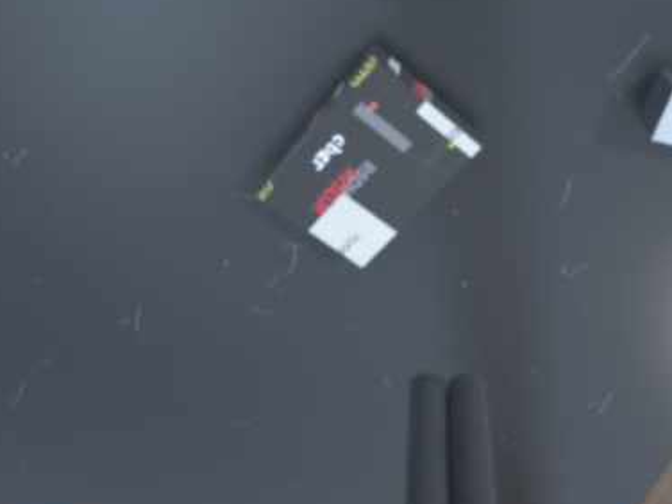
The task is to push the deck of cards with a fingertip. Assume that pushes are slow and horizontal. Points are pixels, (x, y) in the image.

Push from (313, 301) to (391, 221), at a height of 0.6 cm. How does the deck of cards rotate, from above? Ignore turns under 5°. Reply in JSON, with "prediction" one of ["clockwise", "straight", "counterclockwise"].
{"prediction": "counterclockwise"}
